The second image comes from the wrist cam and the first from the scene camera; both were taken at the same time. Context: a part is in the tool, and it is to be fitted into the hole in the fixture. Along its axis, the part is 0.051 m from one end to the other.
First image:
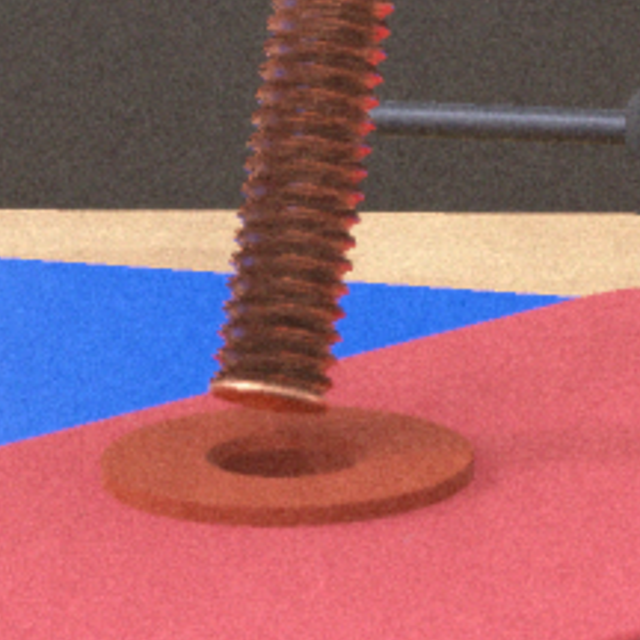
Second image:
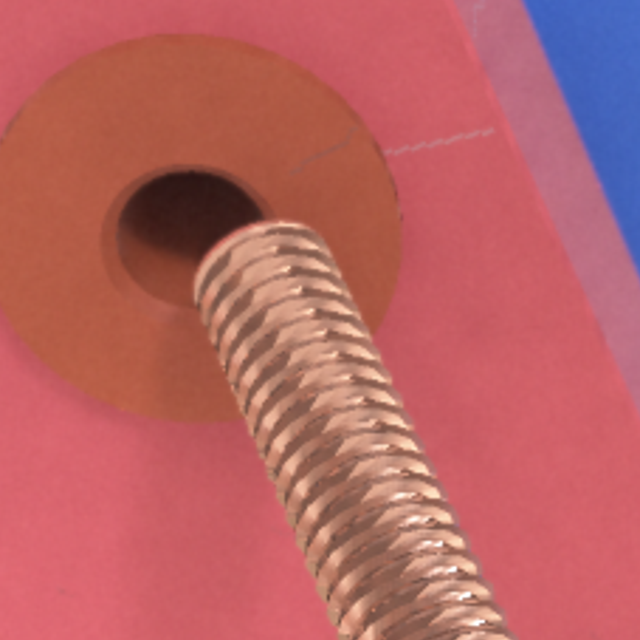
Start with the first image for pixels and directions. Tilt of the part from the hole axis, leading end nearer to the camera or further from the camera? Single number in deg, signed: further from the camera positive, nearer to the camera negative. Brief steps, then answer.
If it were straight, the part would be seen about 74° from end-on
It's seen about 98° from end-on
Its tail end leans 98 - 74 = 24° further from the camera, so its leading end points nearer to the camera
So: -24

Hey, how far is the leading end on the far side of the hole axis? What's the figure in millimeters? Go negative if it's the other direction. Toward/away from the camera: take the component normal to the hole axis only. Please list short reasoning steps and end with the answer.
The first image: leading end at (268, 403), hole at (287, 454)
The second image: leading end at (258, 270), hole at (192, 249)
Let g be the gap along the axis, d the offset away from the first image's camera, and s the offset to the right in the first image
s ≈ -1.1 mm
In the first image it looks 3.3 mm out along the axis: 0.96 g + 0.28 d = 3.3
In the second image it looks 3.7 mm across the axis (right is positive): 0.99 d - 0.15 s = 3.7
Solving: g = 2.4 mm, d = 3.6 mm
So: 3.6

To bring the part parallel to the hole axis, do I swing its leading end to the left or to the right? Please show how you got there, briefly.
Leading end at (268, 403)
20 mm back along its center line: (318, 94)
If it were straight, that would be at (261, 91)
The difference has a component of 56.9 px to the right
At about 16.12 px/mm, that's 56.9 / 16.12 = 3.5 mm
Its tail end leans asin(3.5 / 20) = 10° that way, so its leading end points to the left
So: right

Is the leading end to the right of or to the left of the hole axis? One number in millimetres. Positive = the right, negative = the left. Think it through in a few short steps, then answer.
Leading end at (268, 403), hole at (287, 454)
Gap along the axis ≈ 2.4 mm
Pushed straight in, it lands at (269, 439)
Its miss has a component of 17.2 px to the left
Scale that way ≈ 16.1 px/mm
Offset = 17.2 / 16.1 = 1.1 mm
So: -1.1

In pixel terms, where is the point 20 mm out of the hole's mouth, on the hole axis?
(280, 141)

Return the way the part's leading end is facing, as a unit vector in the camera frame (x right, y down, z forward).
[-0.14, 0.98, -0.14]

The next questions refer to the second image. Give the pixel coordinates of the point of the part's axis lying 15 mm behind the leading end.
(355, 483)

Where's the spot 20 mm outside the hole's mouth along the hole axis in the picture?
(175, 467)

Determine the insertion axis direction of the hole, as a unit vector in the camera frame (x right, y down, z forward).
[-0.02, -0.69, 0.72]

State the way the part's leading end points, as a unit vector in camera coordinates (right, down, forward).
[-0.35, -0.82, 0.45]

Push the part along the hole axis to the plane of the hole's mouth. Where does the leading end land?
(259, 247)
